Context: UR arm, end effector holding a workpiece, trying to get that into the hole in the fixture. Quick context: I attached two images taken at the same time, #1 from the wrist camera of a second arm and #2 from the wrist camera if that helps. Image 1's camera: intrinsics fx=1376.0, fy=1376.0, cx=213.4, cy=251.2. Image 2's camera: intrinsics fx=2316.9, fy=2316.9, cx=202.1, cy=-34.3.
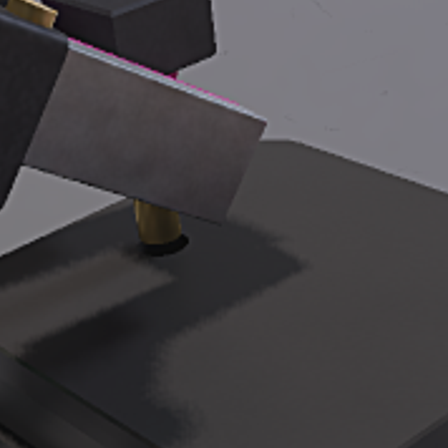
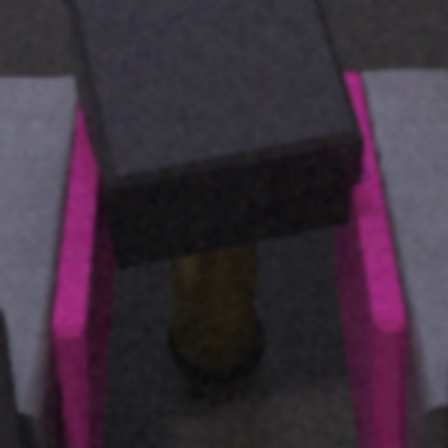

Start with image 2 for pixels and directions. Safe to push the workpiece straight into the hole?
Yes. It's lined up and straight, so slide it straight in.
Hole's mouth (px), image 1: [163, 243]
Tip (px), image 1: [160, 234]
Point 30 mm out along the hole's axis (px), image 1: [130, 23]
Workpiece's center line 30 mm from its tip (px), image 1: [127, 11]
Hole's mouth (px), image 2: [216, 340]
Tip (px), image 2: [214, 333]
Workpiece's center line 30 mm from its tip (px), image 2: [210, 87]
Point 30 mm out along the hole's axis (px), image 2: [212, 99]
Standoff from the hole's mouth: 1.4 mm
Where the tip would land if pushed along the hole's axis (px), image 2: [214, 343]
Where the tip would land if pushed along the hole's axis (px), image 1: [161, 243]
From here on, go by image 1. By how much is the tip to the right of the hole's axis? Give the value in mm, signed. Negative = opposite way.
-0.2
